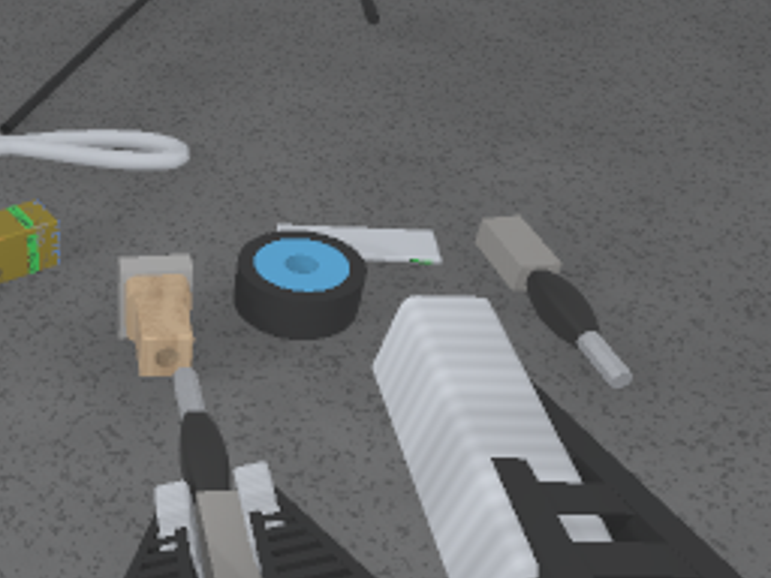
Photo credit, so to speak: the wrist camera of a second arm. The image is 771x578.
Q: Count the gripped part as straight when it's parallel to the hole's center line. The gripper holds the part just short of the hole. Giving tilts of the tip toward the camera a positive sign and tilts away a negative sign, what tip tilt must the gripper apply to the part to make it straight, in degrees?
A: +2°
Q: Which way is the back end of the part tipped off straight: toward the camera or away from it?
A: The back end is tipped toward the camera.
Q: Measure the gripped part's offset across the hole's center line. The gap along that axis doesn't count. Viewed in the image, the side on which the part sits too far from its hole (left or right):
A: Right
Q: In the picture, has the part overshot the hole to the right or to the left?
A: It has overshot to the right.
